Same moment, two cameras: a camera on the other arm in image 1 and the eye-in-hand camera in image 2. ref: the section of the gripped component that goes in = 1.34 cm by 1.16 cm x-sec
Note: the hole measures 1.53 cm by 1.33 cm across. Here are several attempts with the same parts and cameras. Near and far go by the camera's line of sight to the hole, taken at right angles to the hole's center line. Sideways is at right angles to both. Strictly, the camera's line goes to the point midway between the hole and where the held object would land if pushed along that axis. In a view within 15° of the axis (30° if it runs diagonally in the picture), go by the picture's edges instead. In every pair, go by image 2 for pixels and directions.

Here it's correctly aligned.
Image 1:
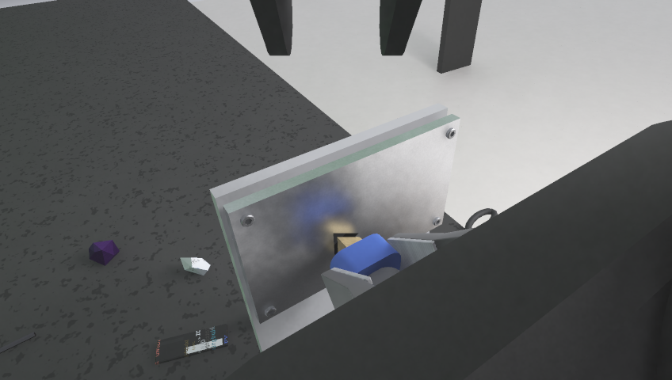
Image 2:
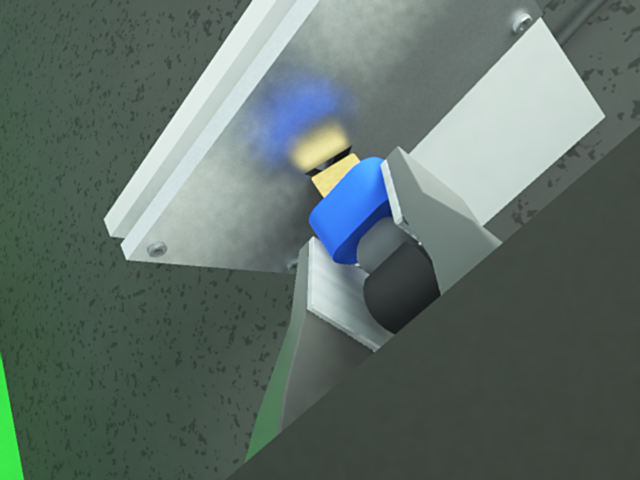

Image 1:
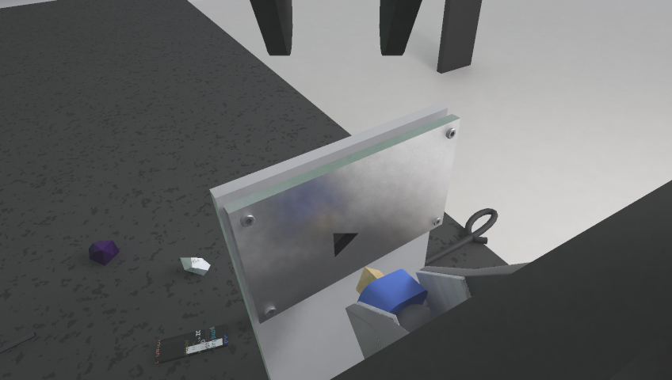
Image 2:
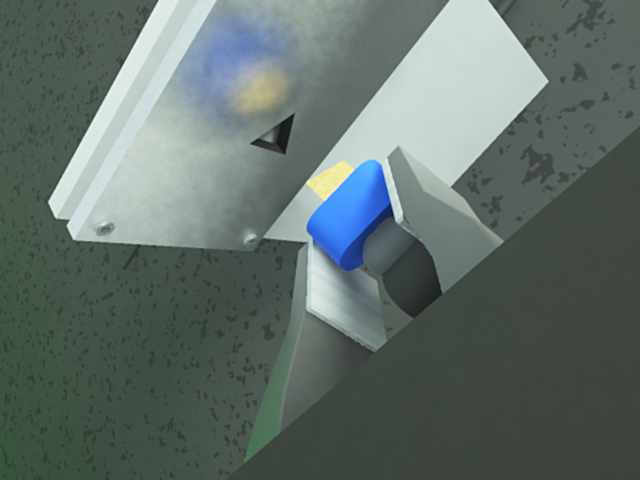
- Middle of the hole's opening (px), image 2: (276, 137)
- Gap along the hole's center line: 17.2 mm

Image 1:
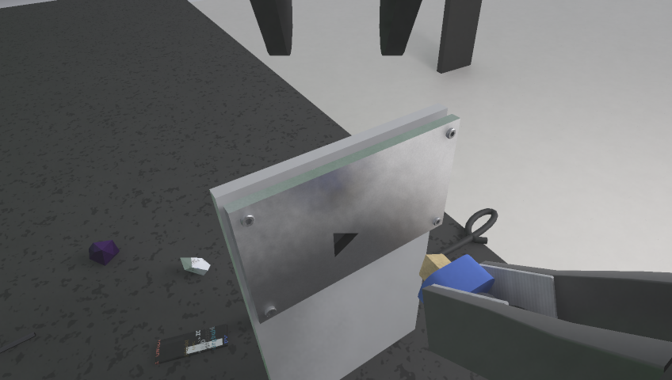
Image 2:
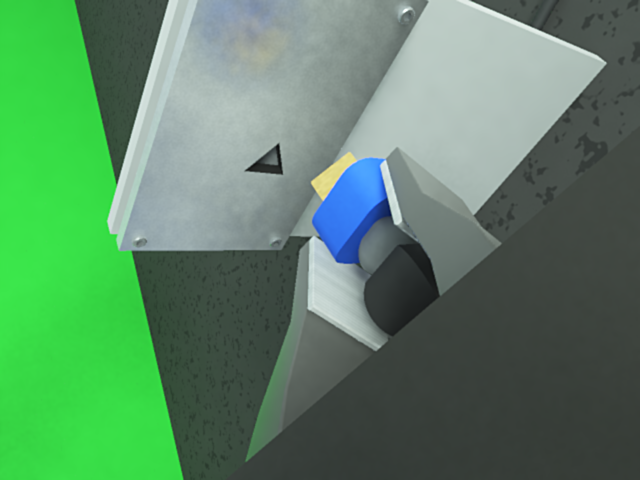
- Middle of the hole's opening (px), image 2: (268, 163)
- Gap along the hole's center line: 30.0 mm

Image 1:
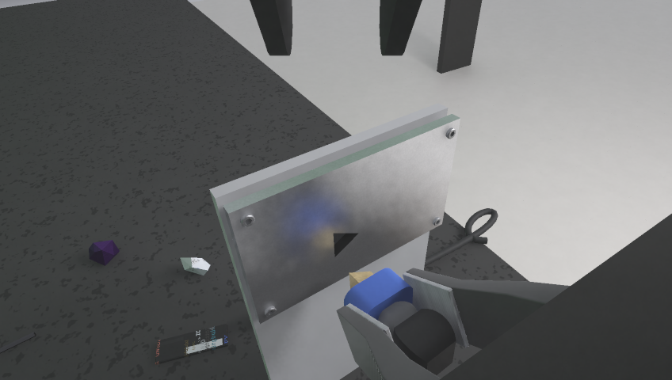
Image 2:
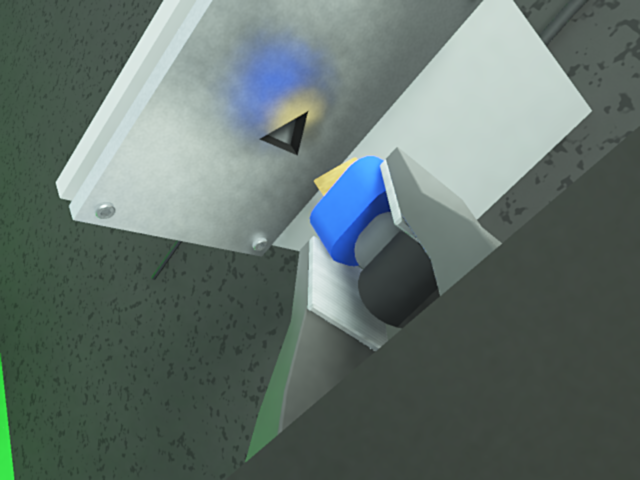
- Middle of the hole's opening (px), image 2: (288, 135)
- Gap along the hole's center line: 11.3 mm

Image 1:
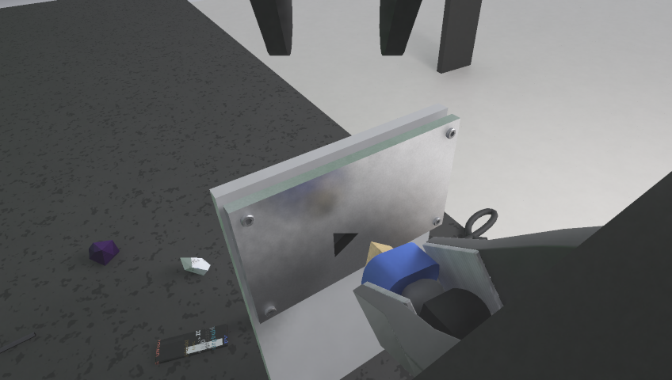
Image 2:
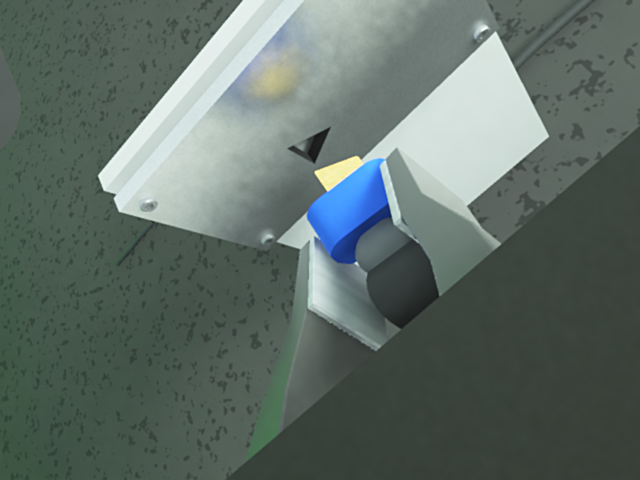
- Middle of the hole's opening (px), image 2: (311, 146)
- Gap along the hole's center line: 18.9 mm

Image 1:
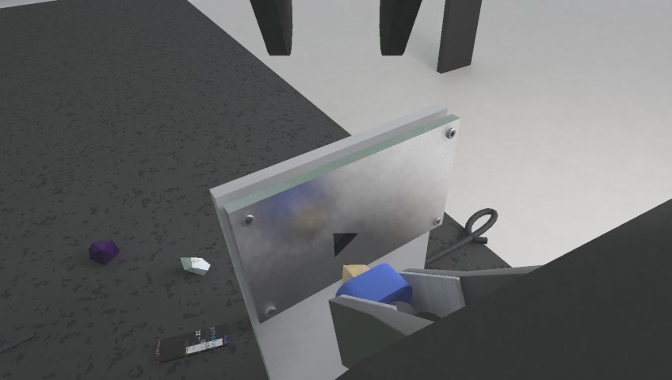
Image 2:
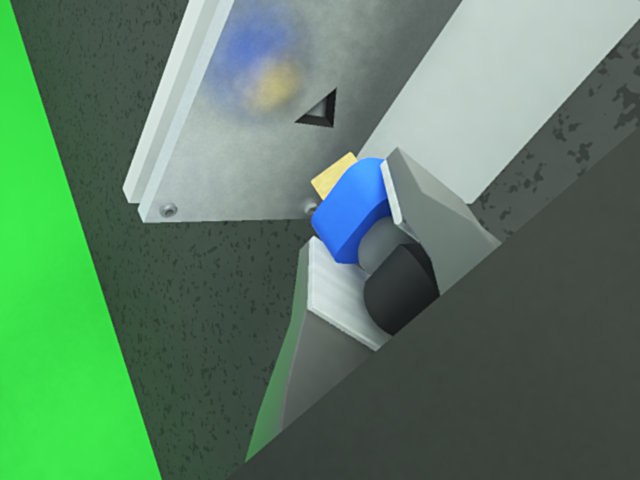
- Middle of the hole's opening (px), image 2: (321, 113)
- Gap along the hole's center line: 16.8 mm
